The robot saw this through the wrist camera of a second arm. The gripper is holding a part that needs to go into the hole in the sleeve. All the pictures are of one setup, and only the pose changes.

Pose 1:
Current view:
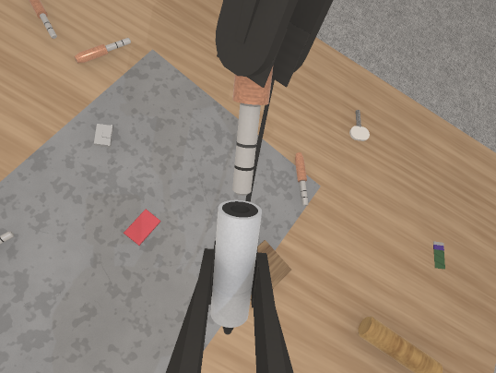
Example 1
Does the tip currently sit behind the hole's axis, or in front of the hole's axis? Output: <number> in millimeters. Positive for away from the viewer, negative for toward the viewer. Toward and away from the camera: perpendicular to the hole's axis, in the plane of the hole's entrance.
0.1

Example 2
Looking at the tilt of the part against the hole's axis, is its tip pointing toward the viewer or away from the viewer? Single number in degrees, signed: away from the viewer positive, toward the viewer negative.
0

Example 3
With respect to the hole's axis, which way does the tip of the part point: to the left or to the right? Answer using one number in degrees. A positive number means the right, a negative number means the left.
0
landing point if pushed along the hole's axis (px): (239, 209)
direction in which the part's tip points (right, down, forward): [-0.10, 0.90, 0.43]

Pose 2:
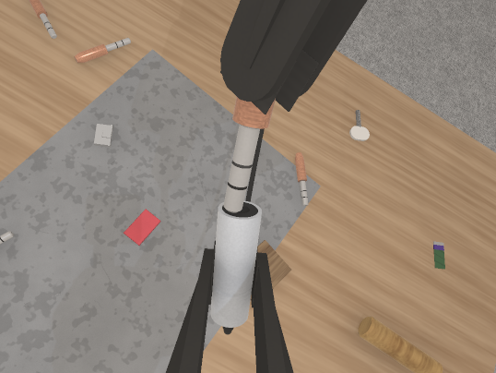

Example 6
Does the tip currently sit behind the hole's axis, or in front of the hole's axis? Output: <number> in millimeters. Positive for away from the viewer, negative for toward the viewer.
-3.6

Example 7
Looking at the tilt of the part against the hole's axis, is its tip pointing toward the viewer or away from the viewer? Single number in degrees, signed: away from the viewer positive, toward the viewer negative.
4

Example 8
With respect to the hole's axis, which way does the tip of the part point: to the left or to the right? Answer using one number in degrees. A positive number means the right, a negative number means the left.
-6
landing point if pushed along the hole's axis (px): (232, 212)
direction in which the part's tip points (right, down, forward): [-0.20, 0.85, 0.49]

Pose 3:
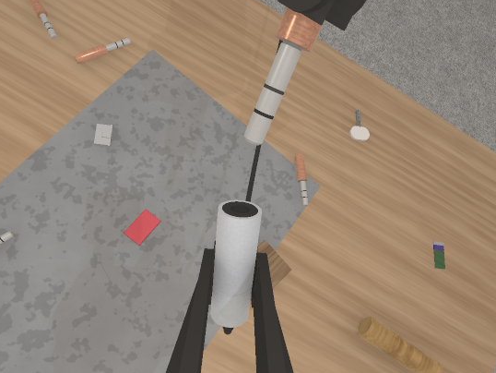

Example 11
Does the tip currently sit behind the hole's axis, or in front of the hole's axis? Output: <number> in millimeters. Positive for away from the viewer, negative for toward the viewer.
-1.2

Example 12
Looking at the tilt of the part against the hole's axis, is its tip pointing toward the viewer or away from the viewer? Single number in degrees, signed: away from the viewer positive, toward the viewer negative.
-2

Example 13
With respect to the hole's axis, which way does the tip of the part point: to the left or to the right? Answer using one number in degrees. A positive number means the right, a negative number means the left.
-17
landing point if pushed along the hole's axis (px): (244, 211)
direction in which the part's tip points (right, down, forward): [-0.38, 0.85, 0.38]

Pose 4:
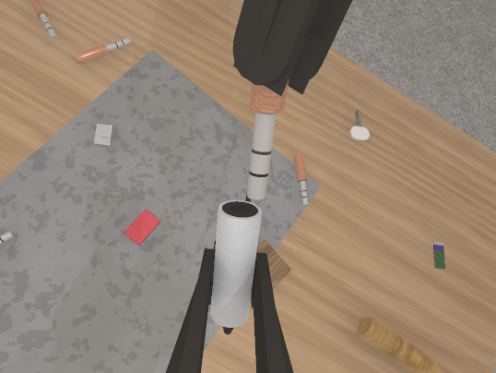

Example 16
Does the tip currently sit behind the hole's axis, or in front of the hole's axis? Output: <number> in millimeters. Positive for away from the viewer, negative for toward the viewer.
1.0

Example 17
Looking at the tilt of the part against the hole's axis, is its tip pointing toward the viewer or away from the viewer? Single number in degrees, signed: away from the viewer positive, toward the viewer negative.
0

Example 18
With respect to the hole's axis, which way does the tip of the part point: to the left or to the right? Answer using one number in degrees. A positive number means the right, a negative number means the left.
0
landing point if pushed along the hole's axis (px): (254, 209)
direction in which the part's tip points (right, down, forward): [-0.10, 0.90, 0.43]

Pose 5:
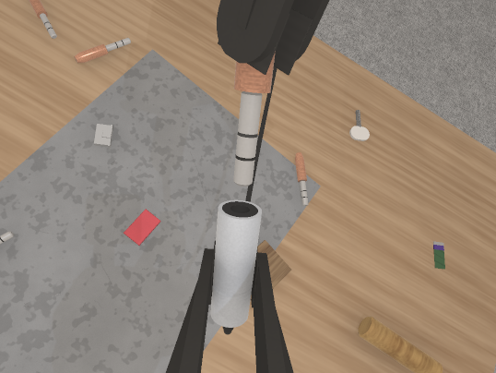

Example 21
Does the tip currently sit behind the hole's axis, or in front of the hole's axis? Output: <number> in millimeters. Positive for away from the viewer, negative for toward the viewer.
0.0

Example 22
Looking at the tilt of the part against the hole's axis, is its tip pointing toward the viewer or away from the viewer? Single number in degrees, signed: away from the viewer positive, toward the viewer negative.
0

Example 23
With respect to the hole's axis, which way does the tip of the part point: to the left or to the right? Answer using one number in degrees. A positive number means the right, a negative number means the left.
0
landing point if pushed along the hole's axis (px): (240, 209)
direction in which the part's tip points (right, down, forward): [-0.10, 0.90, 0.43]
